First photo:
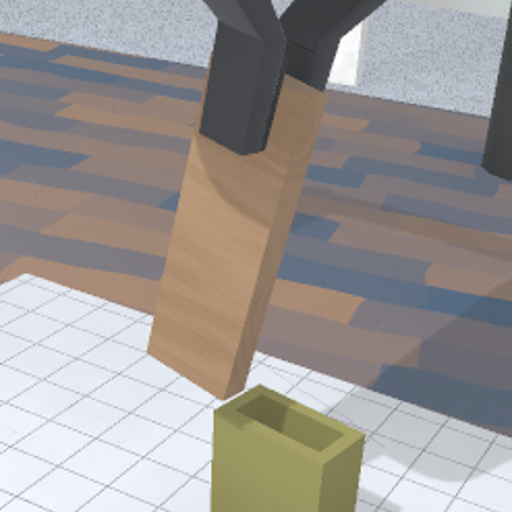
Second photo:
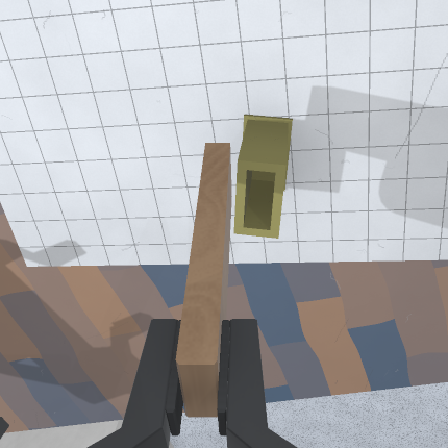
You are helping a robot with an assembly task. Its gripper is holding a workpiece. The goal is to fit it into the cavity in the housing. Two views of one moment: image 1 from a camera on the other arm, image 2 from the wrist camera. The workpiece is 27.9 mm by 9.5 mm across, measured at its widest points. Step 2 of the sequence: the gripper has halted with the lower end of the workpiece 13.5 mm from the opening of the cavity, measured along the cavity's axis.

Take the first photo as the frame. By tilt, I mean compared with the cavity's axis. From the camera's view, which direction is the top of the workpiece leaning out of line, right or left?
Right
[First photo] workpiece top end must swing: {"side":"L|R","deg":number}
{"side":"L","deg":11}
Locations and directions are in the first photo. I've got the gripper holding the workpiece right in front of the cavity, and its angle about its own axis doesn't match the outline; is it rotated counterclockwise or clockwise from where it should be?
It's rotated 3° counterclockwise from where it should be.
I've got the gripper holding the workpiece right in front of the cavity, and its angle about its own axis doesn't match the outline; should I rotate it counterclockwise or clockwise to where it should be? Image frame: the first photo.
Rotate it 3° clockwise.
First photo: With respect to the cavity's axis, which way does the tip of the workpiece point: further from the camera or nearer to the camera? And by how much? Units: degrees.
further, 1°
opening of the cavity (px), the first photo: (289, 422)
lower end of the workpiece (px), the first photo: (194, 373)
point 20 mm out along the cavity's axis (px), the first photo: (294, 362)
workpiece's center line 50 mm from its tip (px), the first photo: (235, 209)
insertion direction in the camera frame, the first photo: [-0.11, 0.83, 0.55]
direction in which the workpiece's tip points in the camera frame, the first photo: [-0.29, 0.79, 0.54]
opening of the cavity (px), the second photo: (258, 201)
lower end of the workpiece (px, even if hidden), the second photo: (219, 169)
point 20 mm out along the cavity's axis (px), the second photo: (255, 229)
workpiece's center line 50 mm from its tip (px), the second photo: (210, 273)
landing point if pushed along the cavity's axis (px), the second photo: (224, 153)
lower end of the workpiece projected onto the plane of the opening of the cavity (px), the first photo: (193, 414)
